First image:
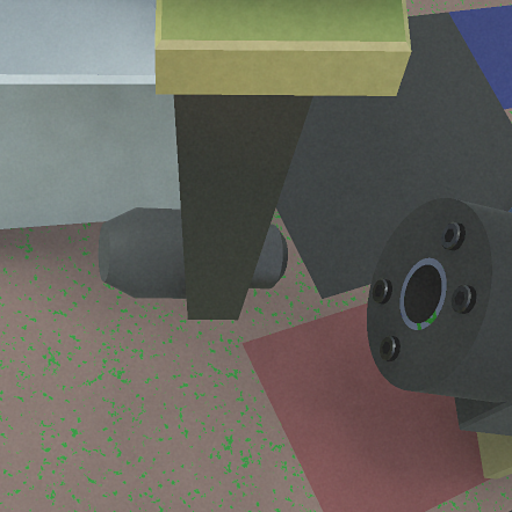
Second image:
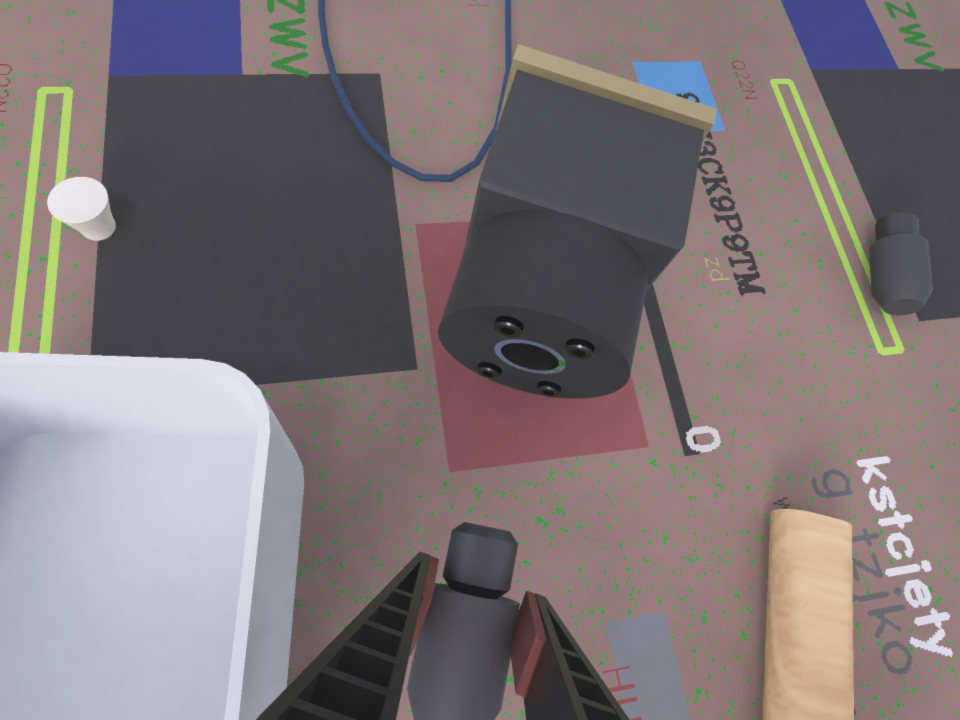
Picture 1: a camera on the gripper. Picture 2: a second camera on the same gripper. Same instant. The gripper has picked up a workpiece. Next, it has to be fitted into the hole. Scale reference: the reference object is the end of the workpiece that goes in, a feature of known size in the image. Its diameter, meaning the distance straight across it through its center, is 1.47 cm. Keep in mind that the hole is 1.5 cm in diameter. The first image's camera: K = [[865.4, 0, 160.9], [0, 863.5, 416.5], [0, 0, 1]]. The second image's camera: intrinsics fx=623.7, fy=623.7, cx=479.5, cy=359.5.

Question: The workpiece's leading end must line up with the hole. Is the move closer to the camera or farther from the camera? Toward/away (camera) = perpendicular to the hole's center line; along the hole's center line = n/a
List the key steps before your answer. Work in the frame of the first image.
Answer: The first image: tip at [279, 256], hole at [422, 294]
The second image: tip at [486, 526], hole at [529, 357]
Let g be the gap along the axis, d the offset away from the first image's camera, and s the offset downward in the first image
s ≈ -2.5 mm
In the first image it looks 33.2 mm out along the axis: 0.81 g + 0.59 d = 33.2
In the second image it looks 0.4 mm across the axis (right is positive): -0.65 d + 0.76 s = 0.4
Solving: g = 43.6 mm, d = -3.5 mm
Answer: farther
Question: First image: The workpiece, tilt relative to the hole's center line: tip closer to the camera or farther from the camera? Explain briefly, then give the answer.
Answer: If it were straight, the workpiece would be seen about 63° from end-on
It's seen about 67° from end-on
Its back end leans 67 - 63 = 4° farther from the camera, so its tip points closer to the camera
Answer: closer
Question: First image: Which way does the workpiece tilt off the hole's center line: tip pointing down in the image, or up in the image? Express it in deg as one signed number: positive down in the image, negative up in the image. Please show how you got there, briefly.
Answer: Tip at [279, 256]
30 mm back along its center line: [153, 253]
If it were straight, that would be at [158, 234]
The difference has a component of 19.9 px down in the image
At about 4.61 px/mm, that's 19.9 / 4.61 = 4.3 mm
Its back end leans asin(4.3 / 30) = 8° that way, so its tip points up in the image
Answer: -8
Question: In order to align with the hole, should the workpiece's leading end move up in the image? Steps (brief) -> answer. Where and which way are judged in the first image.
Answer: Tip at [279, 256], hole at [422, 294]
Gap along the axis ≈ 43.6 mm
Pushed straight in, it lands at [433, 286]
Its miss has a component of 10.0 px up in the image
Scale that way ≈ 4.06 px/mm
Offset = 10.0 / 4.06 = 2.5 mm
Answer: no
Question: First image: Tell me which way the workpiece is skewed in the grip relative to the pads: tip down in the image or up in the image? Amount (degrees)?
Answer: up, 8 degrees
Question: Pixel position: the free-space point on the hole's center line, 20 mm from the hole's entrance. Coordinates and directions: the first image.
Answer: [355, 281]
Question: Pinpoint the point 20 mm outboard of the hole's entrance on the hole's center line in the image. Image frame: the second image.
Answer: [510, 431]
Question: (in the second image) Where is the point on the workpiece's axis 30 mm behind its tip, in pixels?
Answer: [458, 674]
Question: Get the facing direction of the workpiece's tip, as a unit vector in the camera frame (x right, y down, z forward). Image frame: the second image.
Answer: [0.20, -0.95, 0.26]
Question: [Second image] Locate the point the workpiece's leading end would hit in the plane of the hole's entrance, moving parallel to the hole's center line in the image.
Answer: [533, 350]
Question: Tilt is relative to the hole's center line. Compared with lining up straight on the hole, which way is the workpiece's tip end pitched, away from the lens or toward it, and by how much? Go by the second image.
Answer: Toward the lens, 8°
